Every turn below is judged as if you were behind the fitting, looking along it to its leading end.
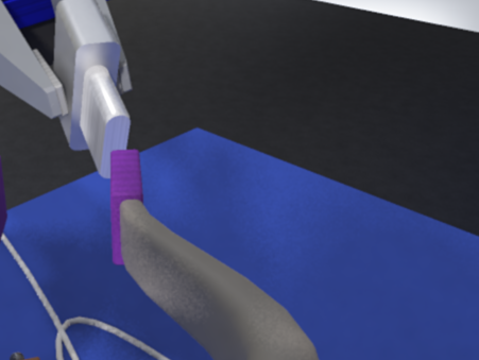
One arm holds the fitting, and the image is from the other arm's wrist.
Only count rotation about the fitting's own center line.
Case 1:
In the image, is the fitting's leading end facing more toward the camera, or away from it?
toward

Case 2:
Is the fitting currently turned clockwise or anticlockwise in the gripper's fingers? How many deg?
anticlockwise, 12 degrees

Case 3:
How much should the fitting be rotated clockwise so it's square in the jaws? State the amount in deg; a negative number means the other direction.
12
